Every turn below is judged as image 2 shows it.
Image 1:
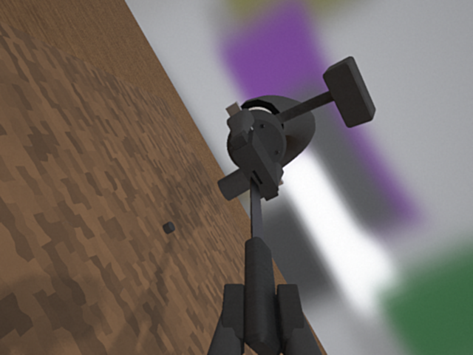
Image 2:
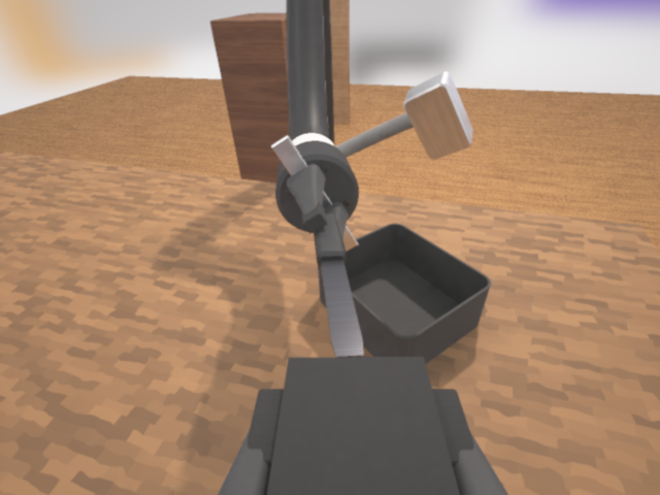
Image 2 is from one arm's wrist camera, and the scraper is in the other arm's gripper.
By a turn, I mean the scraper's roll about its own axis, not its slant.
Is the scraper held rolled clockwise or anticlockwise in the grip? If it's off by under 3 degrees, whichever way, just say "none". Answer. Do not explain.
clockwise
